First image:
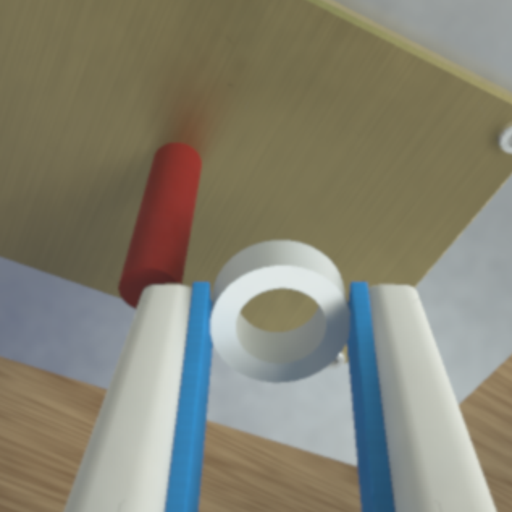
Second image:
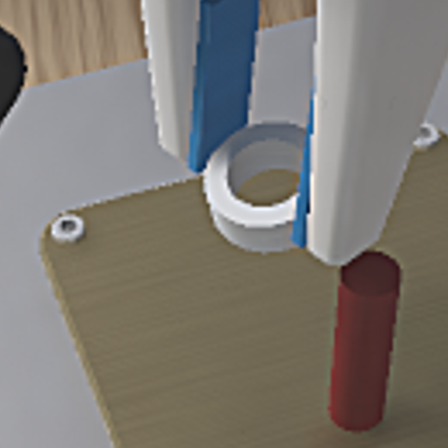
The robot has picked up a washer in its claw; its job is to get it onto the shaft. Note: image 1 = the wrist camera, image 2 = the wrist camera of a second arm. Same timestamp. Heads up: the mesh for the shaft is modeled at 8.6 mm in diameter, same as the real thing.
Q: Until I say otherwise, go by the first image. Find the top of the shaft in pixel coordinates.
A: (149, 291)

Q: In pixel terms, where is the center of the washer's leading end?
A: (278, 297)

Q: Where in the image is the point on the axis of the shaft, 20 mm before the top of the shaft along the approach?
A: (122, 414)

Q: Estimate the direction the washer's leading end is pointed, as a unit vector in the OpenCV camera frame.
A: [-0.05, -0.42, 0.91]

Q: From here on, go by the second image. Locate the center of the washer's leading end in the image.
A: (273, 201)

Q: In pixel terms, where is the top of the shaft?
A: (370, 273)

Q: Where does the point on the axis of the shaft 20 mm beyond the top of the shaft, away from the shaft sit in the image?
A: (381, 174)

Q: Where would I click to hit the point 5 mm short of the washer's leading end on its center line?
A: (268, 180)

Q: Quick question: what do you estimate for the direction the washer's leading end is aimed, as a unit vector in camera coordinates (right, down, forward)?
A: [0.20, 0.46, 0.87]

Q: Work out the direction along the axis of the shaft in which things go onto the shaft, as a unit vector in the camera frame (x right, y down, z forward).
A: [0.03, 0.56, 0.83]

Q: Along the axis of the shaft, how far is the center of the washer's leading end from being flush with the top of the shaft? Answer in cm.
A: 0.2 cm

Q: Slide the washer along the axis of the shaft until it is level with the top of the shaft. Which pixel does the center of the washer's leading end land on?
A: (273, 210)

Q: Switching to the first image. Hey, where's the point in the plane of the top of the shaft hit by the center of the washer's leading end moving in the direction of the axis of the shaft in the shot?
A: (278, 287)

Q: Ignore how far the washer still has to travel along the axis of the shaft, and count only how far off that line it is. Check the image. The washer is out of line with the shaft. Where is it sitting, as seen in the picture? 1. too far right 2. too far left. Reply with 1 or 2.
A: 1

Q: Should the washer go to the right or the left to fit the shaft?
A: It should go to the left.

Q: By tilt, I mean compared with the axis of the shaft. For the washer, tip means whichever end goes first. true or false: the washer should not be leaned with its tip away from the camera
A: true

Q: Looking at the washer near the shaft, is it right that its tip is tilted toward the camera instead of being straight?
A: No

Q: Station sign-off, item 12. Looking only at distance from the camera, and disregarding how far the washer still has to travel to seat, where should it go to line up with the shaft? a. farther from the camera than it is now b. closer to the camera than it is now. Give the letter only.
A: a

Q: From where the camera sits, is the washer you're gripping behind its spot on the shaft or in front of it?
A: In front
